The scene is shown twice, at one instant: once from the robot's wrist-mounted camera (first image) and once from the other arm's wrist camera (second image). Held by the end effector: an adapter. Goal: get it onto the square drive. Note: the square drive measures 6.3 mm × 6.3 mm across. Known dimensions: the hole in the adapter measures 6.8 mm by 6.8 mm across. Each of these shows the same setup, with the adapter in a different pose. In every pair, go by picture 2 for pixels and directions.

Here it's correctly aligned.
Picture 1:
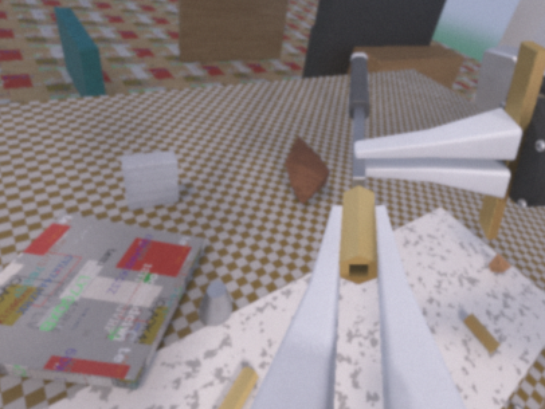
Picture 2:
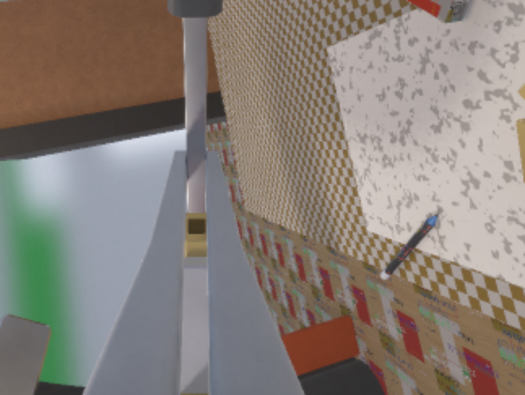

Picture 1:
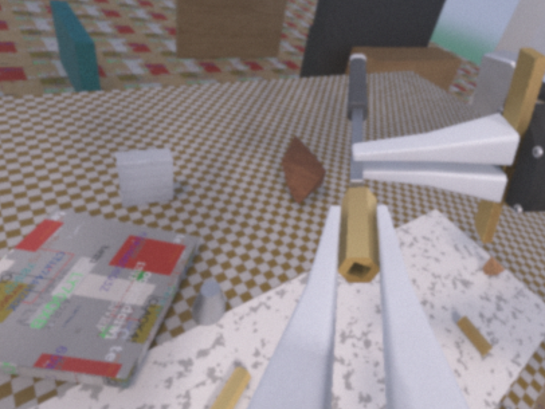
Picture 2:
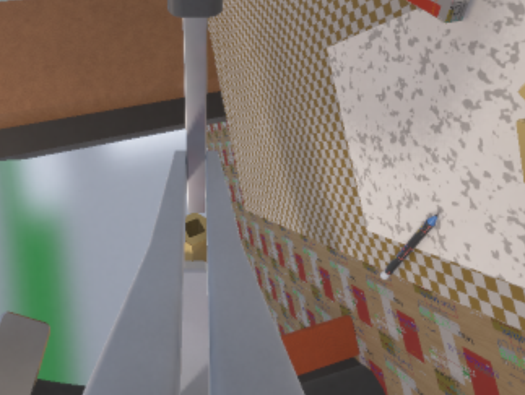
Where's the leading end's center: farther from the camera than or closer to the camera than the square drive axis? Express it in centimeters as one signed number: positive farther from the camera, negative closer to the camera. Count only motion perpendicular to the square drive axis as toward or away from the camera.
-0.12

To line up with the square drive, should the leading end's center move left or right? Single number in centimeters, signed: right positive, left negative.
+0.11

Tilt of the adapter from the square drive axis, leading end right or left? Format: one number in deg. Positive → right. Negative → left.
0
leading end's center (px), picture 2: [193, 227]
